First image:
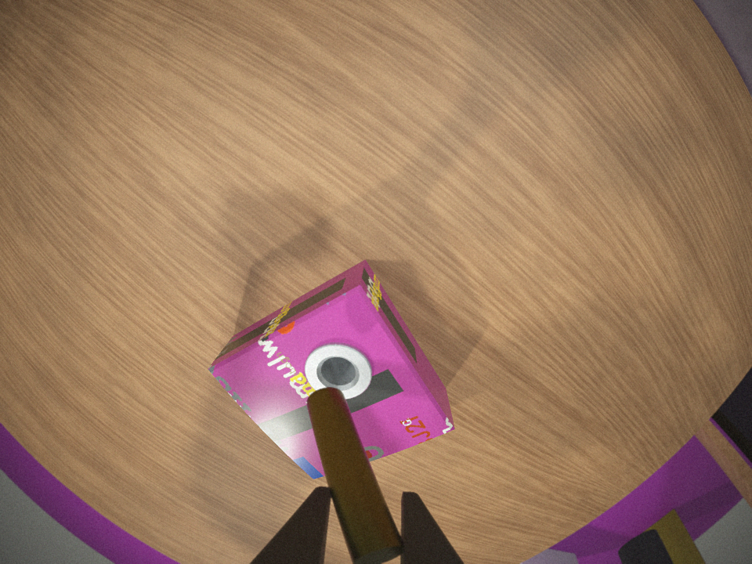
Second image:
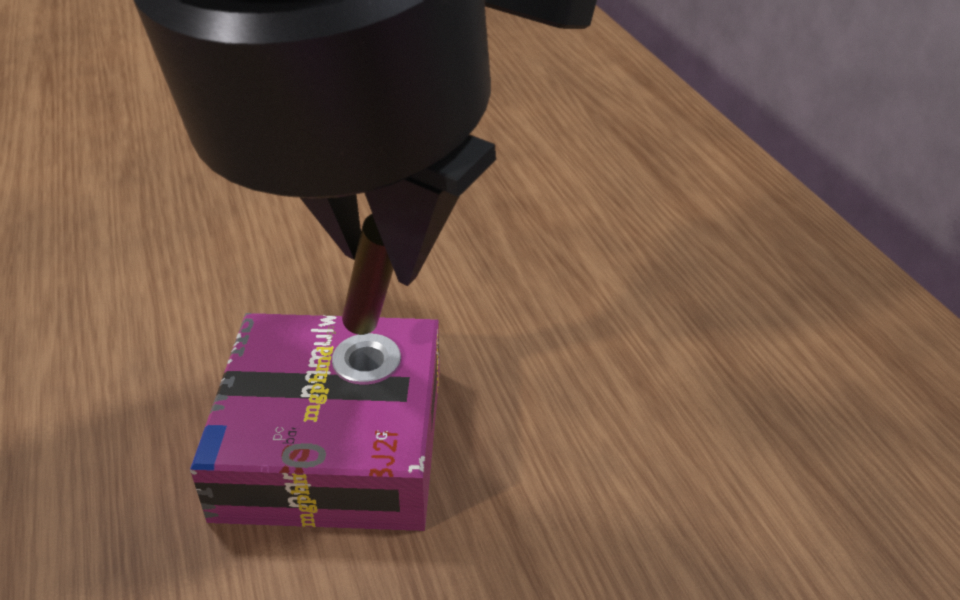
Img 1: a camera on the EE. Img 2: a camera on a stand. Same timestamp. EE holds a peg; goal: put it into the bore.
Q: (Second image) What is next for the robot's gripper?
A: Tilt the peg's tail end 10° left and 19° away from the camera, pivoting on its leading end. Move the peg 0.09 cm right and 0.17 cm toward the camera. Then guide it straight in.
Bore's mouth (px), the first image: (337,374)
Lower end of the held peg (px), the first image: (325,401)
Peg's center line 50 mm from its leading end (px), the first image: (374,544)
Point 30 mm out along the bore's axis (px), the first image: (325,432)
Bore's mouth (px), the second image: (366,356)
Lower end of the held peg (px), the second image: (360,319)
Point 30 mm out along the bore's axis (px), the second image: (360,292)
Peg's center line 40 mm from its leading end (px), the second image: (376,254)
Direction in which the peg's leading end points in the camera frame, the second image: [-0.24, 0.52, 0.82]
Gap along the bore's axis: 1.63 cm
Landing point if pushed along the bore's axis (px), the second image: (363,352)
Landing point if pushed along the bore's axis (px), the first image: (332,372)
